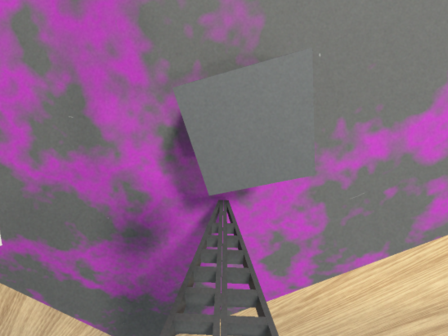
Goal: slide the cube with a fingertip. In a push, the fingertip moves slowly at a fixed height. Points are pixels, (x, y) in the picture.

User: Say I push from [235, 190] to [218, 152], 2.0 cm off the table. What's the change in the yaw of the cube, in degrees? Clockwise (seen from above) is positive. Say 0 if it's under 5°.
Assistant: 19
